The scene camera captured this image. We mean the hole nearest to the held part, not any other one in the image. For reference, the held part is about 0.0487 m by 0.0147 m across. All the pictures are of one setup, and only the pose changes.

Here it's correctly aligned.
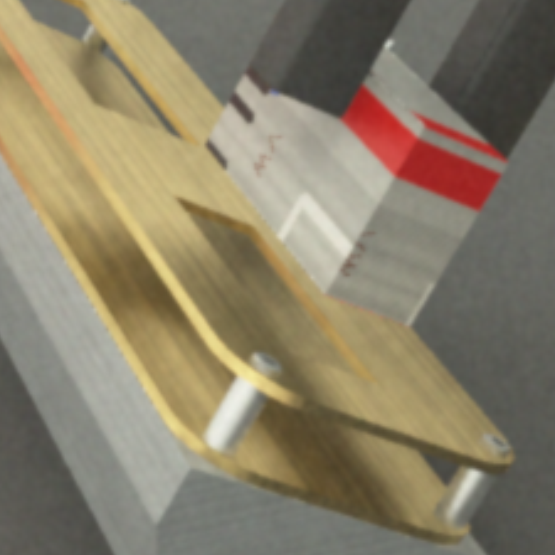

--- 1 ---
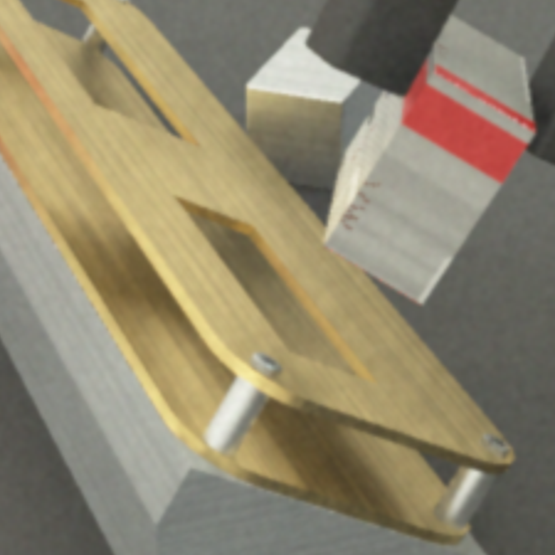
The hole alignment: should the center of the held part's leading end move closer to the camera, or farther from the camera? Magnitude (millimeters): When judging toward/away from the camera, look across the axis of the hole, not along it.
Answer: Farther, 12.2 mm

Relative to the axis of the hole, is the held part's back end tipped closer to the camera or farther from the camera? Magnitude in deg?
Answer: Closer, 1 deg

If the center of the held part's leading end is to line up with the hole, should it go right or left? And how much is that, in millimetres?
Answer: Left, 9.0 mm
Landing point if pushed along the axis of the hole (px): [313, 336]

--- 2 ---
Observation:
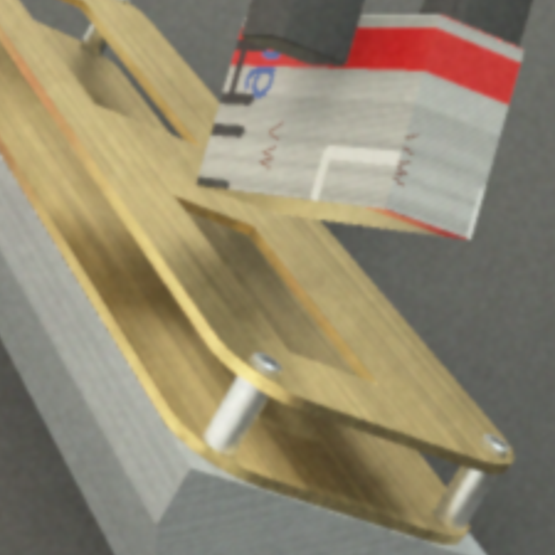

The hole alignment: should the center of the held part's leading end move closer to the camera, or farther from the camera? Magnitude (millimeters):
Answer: Farther, 6.1 mm

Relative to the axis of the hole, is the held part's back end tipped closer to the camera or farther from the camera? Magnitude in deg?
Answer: Farther, 19 deg

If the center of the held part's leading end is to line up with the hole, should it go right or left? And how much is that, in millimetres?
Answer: Left, 1.5 mm
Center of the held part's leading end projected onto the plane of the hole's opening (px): [273, 299]

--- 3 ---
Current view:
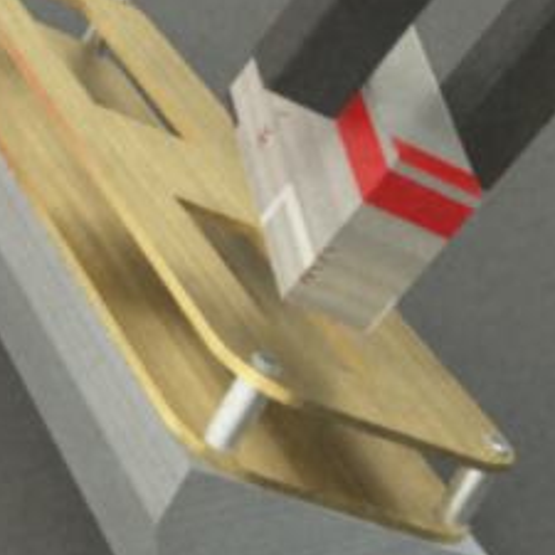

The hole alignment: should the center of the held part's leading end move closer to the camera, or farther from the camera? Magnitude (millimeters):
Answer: Closer, 2.4 mm

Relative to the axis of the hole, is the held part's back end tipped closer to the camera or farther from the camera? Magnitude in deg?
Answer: Closer, 12 deg

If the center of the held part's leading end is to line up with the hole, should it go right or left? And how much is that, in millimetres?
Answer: Right, 2.7 mm
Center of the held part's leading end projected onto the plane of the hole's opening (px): [256, 271]

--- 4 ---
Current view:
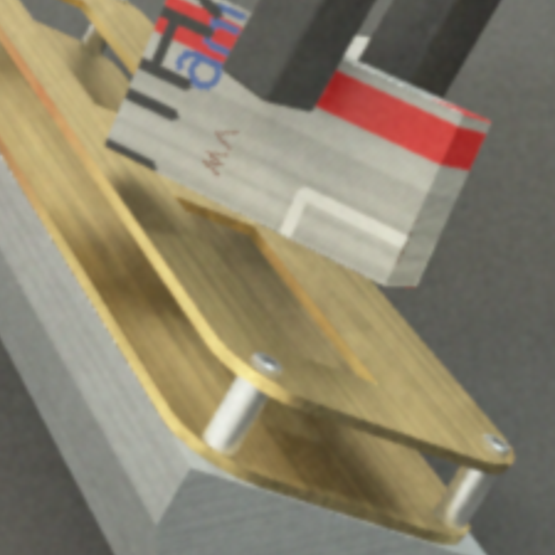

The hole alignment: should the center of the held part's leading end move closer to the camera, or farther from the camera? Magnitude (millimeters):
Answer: Closer, 7.4 mm

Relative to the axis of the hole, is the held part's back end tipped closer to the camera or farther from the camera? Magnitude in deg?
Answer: Farther, 7 deg

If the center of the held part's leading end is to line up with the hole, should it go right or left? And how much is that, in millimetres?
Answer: Right, 6.6 mm
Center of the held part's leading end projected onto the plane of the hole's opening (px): [238, 250]

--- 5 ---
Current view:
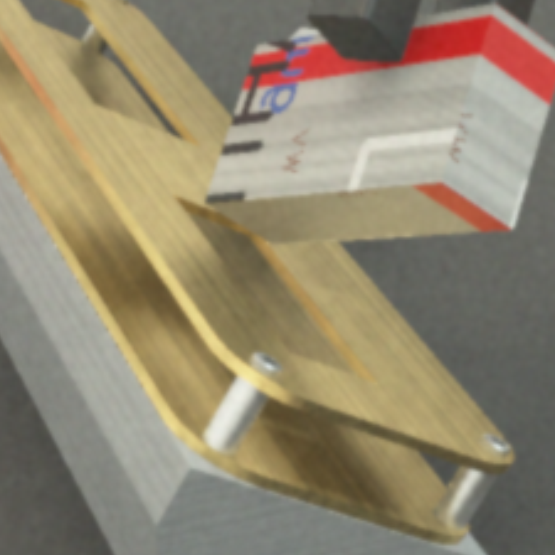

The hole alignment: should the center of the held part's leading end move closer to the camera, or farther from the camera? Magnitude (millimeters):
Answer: Farther, 7.2 mm

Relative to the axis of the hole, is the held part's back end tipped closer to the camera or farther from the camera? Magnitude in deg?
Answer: Farther, 32 deg

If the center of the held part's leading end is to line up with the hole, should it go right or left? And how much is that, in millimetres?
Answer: Left, 5.0 mm
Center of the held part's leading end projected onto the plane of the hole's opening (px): [293, 313]
